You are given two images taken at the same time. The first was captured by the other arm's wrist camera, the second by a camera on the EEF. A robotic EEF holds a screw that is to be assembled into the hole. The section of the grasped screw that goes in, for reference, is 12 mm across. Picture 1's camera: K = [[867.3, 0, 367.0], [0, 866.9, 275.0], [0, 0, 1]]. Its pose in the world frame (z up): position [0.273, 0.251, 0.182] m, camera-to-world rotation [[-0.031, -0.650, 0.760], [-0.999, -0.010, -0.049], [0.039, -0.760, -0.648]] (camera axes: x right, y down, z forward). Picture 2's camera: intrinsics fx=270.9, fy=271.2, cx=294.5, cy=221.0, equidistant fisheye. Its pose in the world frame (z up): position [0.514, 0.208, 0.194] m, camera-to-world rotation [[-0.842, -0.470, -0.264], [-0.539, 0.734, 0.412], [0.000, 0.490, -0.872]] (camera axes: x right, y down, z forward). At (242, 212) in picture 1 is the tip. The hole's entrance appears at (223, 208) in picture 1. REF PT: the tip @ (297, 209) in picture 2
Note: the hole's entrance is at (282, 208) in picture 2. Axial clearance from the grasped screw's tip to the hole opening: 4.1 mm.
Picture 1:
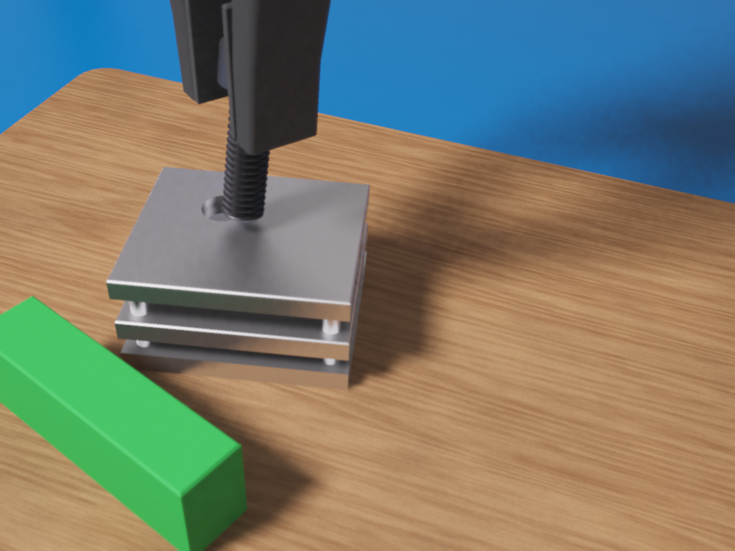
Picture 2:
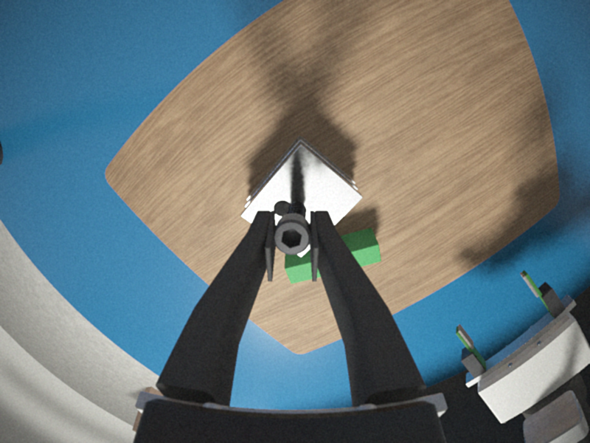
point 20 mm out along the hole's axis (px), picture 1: (218, 149)
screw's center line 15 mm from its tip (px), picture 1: (247, 163)
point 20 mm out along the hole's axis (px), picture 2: (281, 223)
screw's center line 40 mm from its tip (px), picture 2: (292, 231)
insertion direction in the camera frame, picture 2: [0.00, -0.49, 0.87]
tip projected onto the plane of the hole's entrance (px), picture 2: (297, 207)
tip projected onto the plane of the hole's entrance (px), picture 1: (243, 224)

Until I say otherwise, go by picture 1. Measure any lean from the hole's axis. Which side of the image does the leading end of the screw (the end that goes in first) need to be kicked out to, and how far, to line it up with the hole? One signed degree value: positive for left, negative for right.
-8°

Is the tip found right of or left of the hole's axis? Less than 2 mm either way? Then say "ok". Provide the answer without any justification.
right

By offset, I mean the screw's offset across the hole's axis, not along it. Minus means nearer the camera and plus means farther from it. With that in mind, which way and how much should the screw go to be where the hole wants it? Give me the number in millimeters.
+8.5 mm

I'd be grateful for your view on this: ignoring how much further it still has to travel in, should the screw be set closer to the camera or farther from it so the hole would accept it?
farther

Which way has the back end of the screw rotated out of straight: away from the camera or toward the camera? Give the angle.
Away from the camera, 8°

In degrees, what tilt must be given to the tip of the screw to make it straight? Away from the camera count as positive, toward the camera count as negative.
+8°

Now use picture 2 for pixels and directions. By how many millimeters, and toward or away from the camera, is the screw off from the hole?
1.5 mm toward the camera.

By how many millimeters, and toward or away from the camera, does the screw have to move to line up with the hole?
1.5 mm away from the camera.

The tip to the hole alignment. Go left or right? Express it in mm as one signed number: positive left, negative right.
9.9
